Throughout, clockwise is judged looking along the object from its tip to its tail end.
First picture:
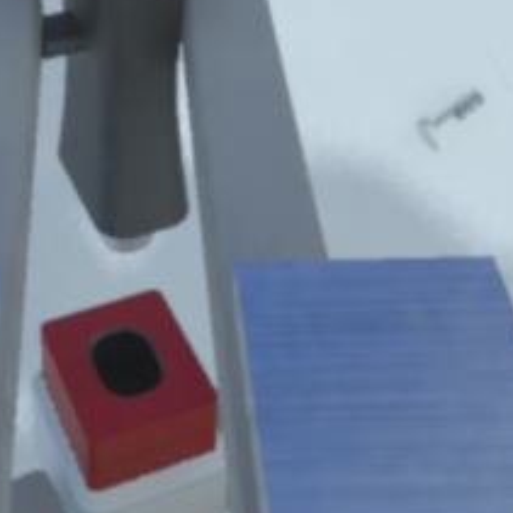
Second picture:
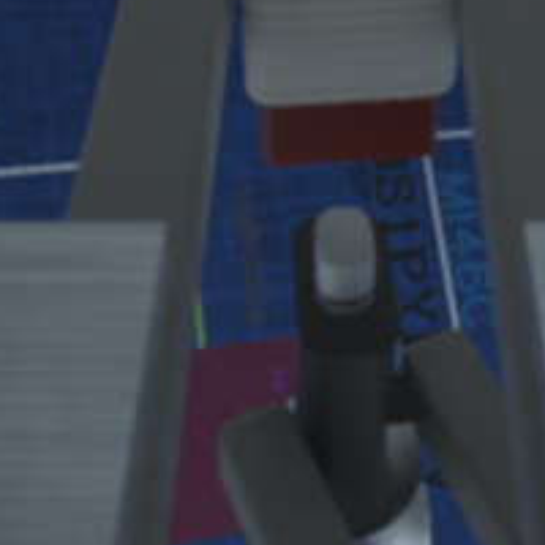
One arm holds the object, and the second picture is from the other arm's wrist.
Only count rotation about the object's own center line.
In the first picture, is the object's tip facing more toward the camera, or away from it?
Away

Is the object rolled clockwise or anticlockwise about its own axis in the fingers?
Clockwise

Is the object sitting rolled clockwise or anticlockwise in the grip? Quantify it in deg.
20.2 deg clockwise

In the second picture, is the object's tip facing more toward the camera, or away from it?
Toward
